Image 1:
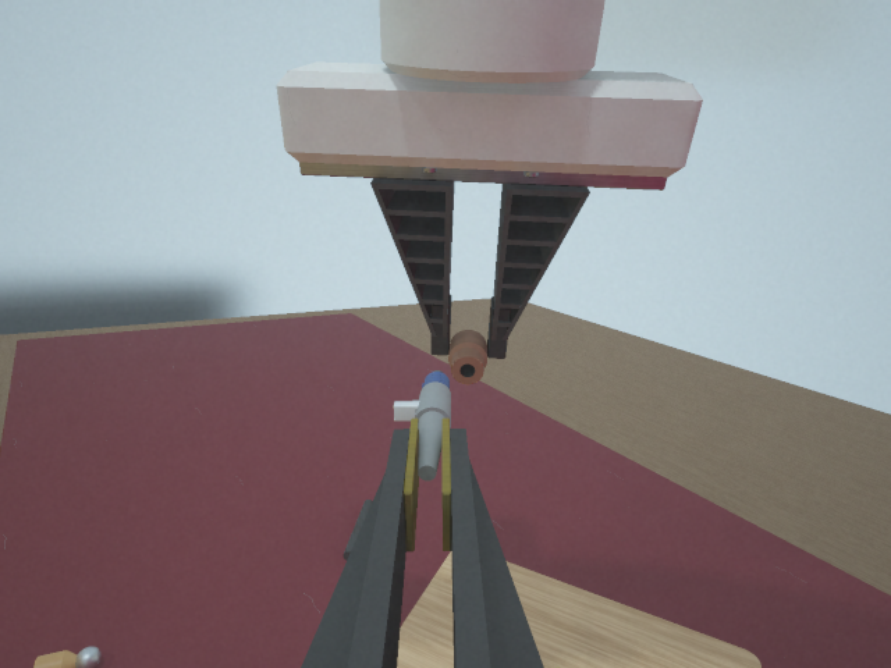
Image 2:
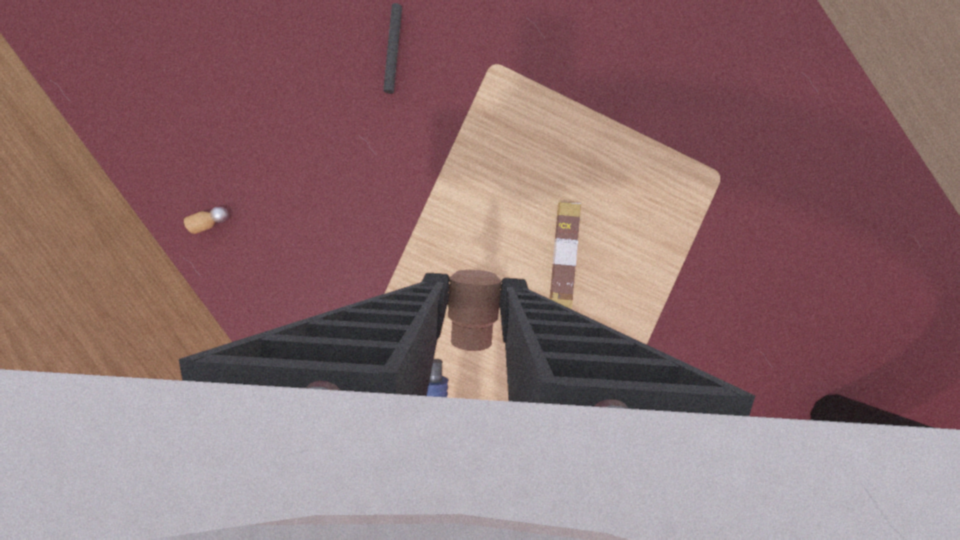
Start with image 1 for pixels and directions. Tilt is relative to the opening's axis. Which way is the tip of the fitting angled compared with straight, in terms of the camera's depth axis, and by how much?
Away from the camera, 5°

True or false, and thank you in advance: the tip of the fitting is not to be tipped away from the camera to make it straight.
True

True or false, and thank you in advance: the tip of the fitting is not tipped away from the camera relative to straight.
False

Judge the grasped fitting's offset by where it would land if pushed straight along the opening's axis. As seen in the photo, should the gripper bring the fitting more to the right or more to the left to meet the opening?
It should bring it more to the right.

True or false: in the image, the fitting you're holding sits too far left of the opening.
True
